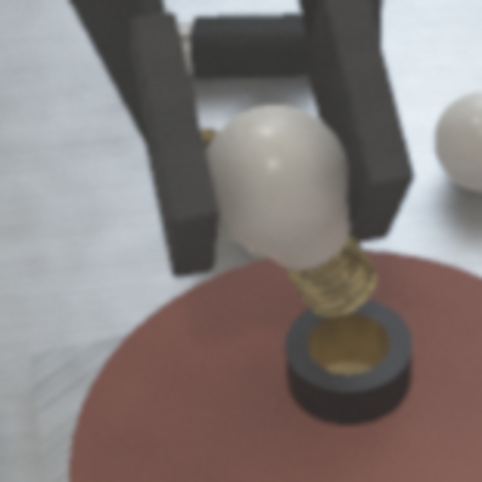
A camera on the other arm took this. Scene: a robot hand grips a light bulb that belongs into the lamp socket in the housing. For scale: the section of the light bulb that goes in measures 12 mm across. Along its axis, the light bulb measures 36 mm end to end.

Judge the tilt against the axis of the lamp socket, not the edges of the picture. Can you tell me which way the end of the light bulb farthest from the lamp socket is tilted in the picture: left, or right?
Left
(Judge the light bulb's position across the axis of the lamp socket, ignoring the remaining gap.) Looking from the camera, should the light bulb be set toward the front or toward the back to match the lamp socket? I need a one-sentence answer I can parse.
It should be set toward the front.
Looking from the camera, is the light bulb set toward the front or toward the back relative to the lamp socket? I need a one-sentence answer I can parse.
It is set toward the back.
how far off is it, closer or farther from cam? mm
farther, 3.9 mm
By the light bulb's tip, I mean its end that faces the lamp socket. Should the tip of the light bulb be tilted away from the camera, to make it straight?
No
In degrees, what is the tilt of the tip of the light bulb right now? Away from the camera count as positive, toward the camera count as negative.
+2°
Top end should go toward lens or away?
away
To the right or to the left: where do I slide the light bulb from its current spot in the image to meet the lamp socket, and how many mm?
To the right, 0.9 mm
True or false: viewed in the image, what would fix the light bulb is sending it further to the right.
True
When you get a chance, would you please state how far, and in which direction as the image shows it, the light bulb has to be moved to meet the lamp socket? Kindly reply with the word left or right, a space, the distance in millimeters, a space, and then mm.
right 0.9 mm
